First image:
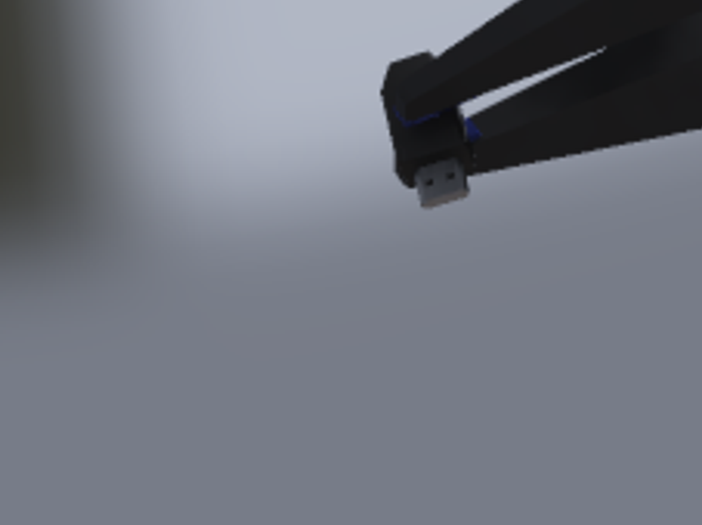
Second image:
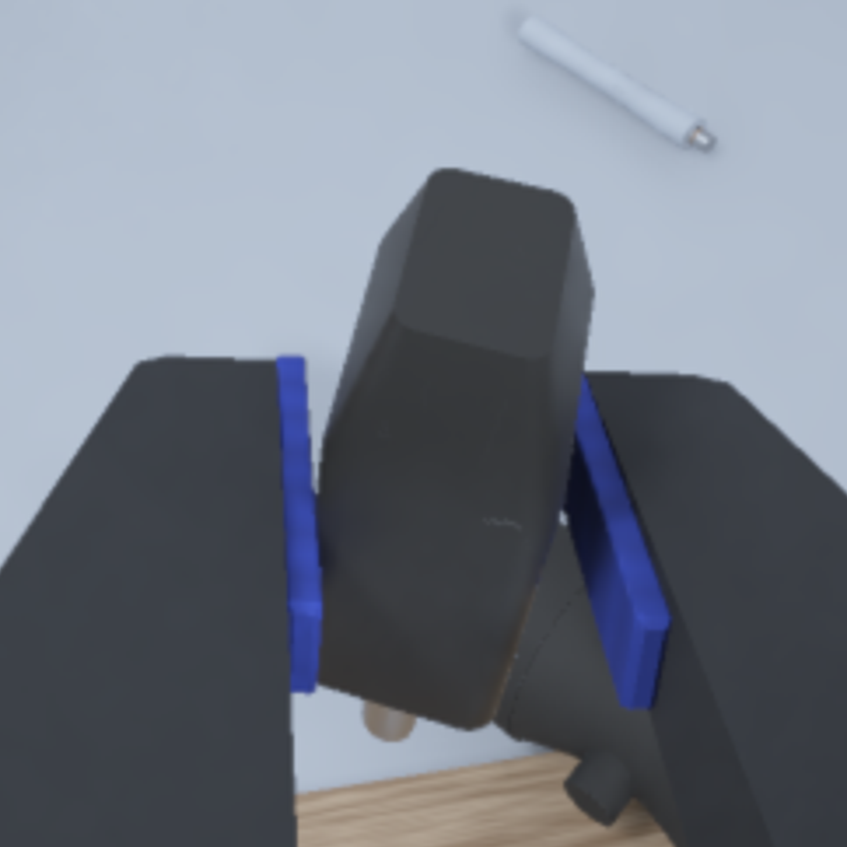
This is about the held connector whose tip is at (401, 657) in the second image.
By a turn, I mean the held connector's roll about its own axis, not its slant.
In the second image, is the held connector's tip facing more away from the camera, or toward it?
Away

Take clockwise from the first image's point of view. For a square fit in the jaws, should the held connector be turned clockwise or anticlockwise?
Clockwise

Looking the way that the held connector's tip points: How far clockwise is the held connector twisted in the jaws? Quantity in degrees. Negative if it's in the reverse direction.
16

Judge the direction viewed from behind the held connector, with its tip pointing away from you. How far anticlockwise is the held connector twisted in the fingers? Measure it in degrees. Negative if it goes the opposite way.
-16
